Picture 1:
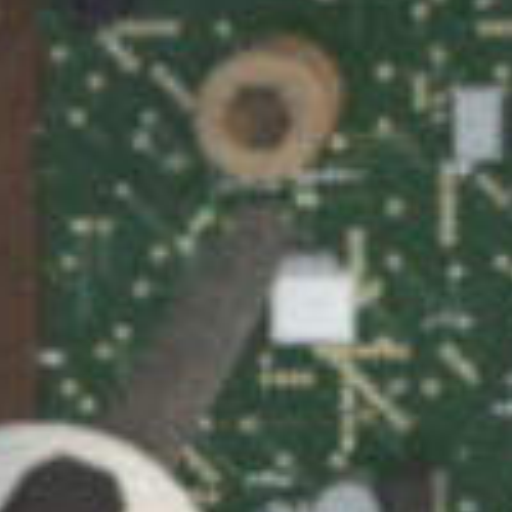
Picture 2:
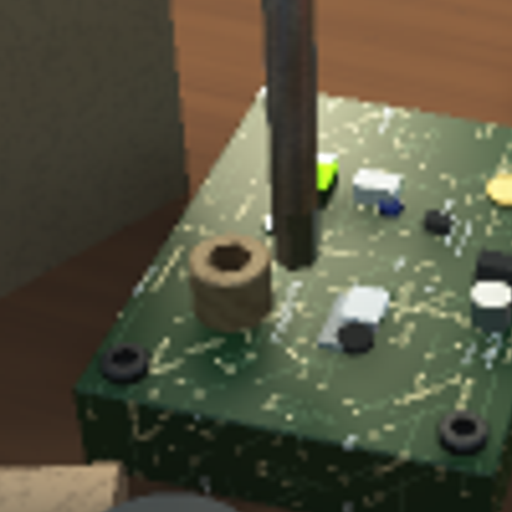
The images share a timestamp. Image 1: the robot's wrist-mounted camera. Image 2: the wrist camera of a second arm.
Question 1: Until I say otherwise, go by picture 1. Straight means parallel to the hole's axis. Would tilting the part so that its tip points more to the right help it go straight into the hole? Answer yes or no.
yes
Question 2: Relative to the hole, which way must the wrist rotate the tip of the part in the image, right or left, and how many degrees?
Right, 2 degrees
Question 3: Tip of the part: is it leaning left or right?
Left.
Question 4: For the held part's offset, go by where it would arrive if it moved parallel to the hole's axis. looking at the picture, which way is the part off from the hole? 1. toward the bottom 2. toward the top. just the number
1
